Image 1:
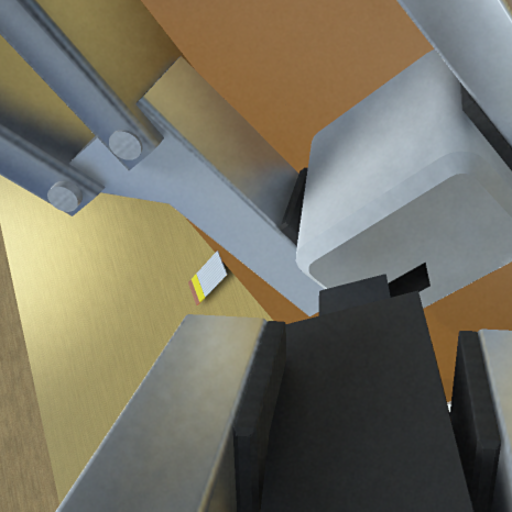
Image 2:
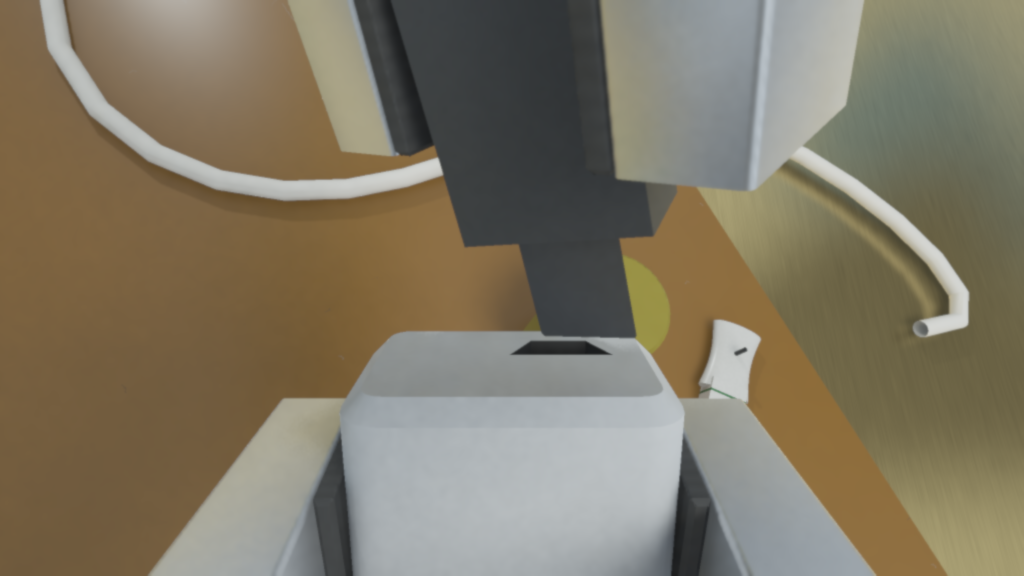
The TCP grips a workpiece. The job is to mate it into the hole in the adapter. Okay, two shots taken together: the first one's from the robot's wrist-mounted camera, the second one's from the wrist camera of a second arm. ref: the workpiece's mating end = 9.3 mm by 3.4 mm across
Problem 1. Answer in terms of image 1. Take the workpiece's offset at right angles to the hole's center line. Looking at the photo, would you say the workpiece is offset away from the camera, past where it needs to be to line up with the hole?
No
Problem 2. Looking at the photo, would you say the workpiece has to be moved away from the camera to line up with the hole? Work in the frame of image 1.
Yes
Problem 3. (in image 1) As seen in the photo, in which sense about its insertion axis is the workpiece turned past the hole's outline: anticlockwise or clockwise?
clockwise
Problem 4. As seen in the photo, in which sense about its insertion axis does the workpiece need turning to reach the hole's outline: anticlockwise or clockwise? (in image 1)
anticlockwise
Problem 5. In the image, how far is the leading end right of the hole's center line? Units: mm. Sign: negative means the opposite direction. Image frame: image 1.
-6.8
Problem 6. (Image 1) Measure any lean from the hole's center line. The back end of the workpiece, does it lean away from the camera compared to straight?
No
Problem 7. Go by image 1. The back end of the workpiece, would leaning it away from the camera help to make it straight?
Yes
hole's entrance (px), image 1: [404, 287]
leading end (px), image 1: [355, 292]
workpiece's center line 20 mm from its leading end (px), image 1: [363, 389]
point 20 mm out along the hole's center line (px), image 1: [409, 409]
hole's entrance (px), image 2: [559, 347]
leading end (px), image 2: [593, 328]
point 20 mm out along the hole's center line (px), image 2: [563, 161]
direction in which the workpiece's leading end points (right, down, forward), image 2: [0.24, 0.88, 0.42]
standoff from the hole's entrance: 4.9 mm
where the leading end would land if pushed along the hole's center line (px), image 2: [591, 376]
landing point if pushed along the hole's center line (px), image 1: [356, 266]
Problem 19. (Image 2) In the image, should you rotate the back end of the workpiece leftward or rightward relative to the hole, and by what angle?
Rightward, 13°
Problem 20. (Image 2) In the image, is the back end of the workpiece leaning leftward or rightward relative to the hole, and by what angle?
Leftward, 13°
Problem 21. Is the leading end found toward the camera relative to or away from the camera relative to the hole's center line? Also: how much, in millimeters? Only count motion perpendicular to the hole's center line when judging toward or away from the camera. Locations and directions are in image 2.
7.4 mm toward
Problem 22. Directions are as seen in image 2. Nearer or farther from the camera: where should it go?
farther
